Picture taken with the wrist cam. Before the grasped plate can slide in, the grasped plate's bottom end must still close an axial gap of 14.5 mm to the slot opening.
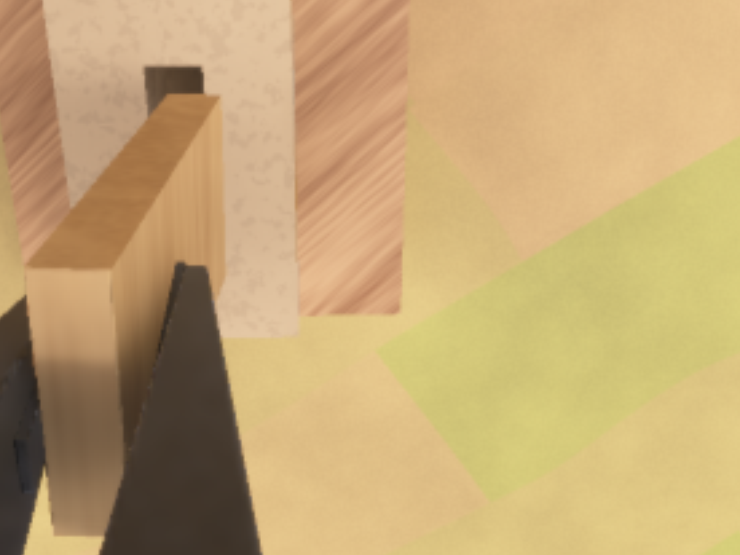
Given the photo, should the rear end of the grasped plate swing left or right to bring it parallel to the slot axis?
Right
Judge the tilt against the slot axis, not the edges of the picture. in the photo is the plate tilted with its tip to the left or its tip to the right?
right
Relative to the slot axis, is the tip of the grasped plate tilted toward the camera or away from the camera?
Away
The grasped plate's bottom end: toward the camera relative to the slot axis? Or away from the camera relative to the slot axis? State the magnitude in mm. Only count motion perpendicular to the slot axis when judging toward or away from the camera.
Toward, 1.9 mm
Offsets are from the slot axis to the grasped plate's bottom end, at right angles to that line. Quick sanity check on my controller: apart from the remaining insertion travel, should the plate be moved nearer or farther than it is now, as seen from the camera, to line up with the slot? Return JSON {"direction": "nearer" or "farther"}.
{"direction": "farther"}
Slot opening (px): (180, 156)
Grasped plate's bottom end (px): (198, 187)
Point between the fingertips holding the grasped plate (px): (135, 282)
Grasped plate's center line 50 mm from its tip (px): (119, 337)
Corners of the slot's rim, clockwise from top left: (143, 66), (202, 65), (214, 238), (159, 239)
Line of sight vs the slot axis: 21°
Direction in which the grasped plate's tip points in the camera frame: [0.01, -0.43, 0.90]
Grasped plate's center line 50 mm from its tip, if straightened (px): (161, 379)
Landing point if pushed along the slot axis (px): (205, 150)
